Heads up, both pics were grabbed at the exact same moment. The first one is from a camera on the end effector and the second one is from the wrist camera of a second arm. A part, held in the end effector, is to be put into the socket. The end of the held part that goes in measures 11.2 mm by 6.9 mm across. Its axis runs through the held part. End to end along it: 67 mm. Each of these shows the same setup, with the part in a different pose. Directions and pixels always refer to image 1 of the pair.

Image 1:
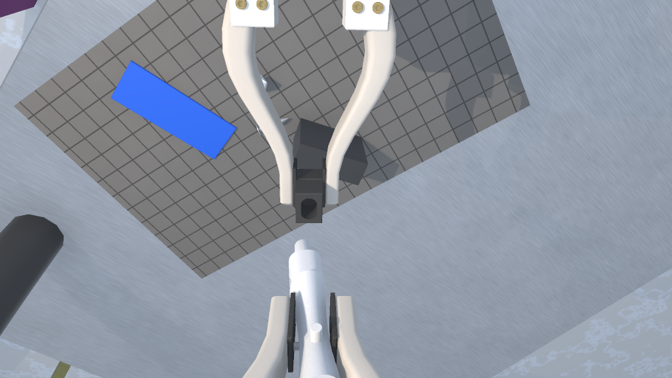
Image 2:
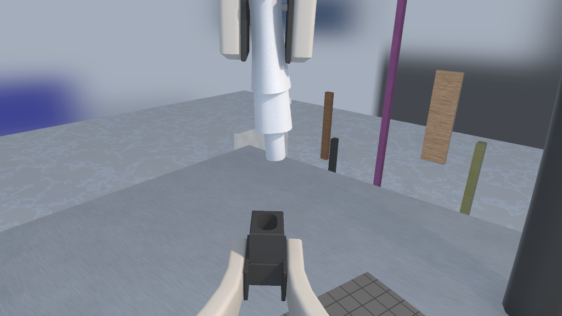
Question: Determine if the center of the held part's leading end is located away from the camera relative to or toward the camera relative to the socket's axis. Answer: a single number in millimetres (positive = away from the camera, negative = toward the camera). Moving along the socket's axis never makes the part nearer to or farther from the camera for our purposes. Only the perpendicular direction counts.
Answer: 2
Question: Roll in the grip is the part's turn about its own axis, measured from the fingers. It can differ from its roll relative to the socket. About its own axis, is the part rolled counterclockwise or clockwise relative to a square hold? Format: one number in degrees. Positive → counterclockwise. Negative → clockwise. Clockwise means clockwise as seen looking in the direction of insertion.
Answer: 0.1
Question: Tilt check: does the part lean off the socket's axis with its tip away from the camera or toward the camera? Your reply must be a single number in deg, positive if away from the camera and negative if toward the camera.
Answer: 2.4
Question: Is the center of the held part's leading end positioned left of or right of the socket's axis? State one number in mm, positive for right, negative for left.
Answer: -2
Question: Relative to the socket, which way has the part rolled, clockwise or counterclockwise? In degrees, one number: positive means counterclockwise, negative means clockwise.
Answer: 0.0
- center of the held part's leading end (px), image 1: (302,249)
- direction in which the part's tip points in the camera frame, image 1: [-0.14, -0.50, 0.86]

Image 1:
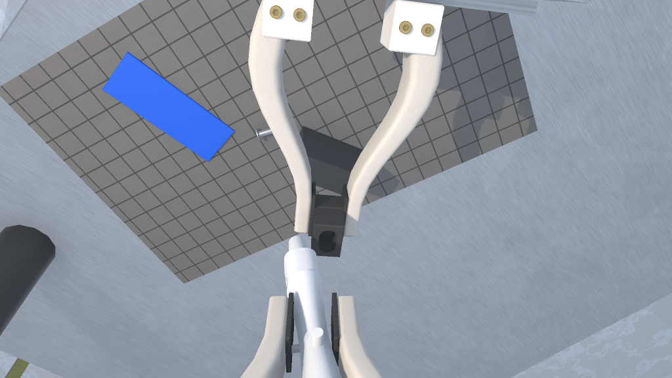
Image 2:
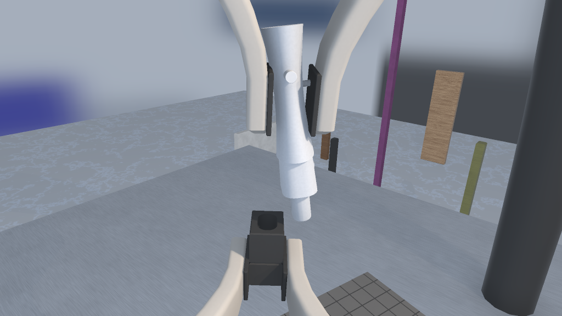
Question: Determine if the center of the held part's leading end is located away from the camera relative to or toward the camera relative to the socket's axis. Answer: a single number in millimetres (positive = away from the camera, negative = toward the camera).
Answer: -1
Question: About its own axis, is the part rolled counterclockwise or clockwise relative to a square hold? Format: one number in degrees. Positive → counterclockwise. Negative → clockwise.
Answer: -0.1
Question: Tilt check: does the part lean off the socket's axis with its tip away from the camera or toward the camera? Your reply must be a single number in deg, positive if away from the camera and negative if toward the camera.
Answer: -1.4
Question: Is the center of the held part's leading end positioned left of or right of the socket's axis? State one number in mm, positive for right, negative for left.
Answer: -13
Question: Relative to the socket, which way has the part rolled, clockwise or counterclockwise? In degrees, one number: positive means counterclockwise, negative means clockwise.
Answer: 4.7
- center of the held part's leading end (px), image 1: (296,245)
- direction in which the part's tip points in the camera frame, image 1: [-0.19, -0.55, 0.81]

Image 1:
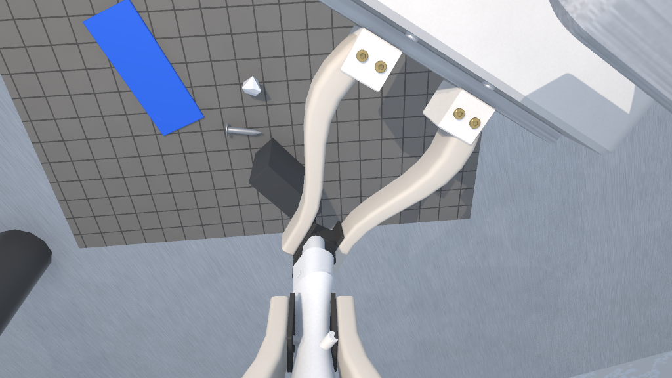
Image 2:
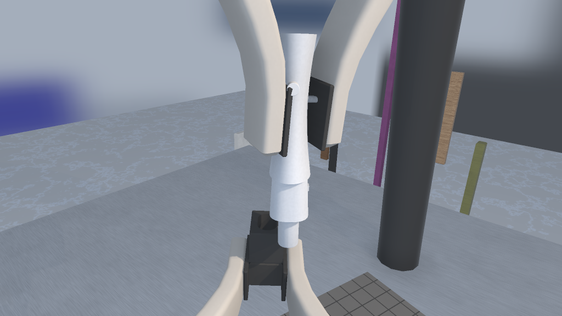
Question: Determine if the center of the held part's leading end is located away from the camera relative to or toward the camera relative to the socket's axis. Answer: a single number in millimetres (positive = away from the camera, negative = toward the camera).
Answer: -15
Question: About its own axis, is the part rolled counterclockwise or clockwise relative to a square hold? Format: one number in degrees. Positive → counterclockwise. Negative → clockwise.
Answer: -29.8
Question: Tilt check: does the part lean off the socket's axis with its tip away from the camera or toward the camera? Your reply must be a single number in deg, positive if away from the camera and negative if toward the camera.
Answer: -3.7
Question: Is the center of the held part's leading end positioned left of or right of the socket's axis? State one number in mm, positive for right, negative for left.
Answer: 0
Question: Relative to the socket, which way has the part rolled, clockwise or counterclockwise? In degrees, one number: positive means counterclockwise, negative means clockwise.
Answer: -1.5
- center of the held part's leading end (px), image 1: (313,244)
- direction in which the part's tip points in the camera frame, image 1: [-0.04, -0.56, 0.83]
